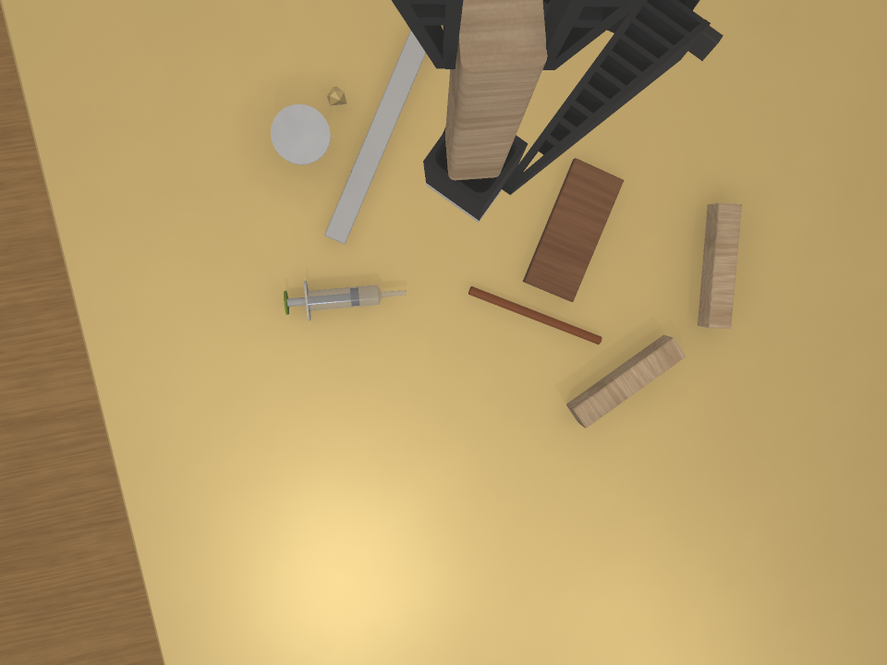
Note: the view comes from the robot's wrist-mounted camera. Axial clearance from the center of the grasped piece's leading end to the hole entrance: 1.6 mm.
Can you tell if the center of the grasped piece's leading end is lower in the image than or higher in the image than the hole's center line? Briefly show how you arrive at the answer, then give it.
Tip at (472, 152), hole at (475, 152)
Gap along the axis ≈ 1.6 mm
Pushed straight in, it lands at (472, 154)
Its miss has a component of 1.6 px down in the image
Scale that way ≈ 2.71 px/mm
Offset = 1.6 / 2.71 = 0.6 mm
Answer: Lower
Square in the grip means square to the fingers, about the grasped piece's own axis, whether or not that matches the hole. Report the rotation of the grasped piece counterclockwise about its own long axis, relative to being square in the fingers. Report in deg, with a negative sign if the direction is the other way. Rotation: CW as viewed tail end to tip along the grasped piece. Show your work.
Across its tip, its midline runs from (446, 154) to (499, 151)
Square in the fingers, that would run from (446, 152) to (499, 153)
So it's rolled about 5° counterclockwise
Answer: 5
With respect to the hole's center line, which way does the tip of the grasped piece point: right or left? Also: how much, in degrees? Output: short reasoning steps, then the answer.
Tip at (472, 152)
50 mm back along its center line: (484, 102)
If it were straight, that would be at (480, 107)
The difference has a component of 4.0 px right
At about 3.42 px/mm, that's 4.0 / 3.42 = 1.2 mm
Its tail end leans asin(1.2 / 50) = 1° that way, so its tip points left
Answer: Left, 1 degree
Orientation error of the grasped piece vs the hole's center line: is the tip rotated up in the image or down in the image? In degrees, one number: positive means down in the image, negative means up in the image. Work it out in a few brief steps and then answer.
Tip at (472, 152)
50 mm back along its center line: (484, 102)
If it were straight, that would be at (480, 107)
The difference has a component of 5.3 px up in the image
At about 3.43 px/mm, that's 5.3 / 3.43 = 1.5 mm
Its tail end leans asin(1.5 / 50) = 2° that way, so its tip points down in the image
Answer: 2
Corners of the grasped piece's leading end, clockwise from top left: (444, 128), (496, 124), (501, 177), (448, 180)
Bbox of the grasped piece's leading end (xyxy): [444, 124, 501, 180]
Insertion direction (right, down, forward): [0.00, -0.01, 1.00]
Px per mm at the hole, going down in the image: 2.7
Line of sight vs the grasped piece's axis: 17 degrees
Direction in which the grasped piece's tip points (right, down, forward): [-0.02, 0.02, 1.00]
